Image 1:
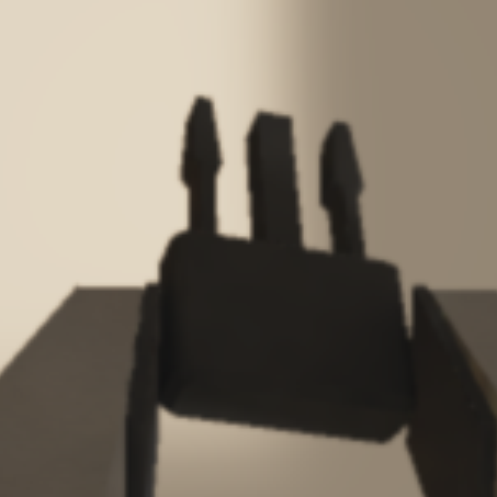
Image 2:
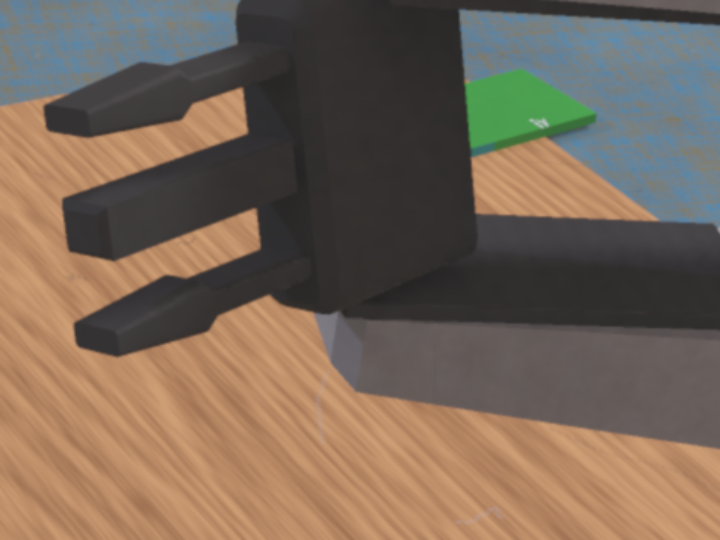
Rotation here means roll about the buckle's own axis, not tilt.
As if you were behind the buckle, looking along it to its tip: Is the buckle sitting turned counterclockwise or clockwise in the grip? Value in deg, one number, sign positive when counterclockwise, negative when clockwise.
-16
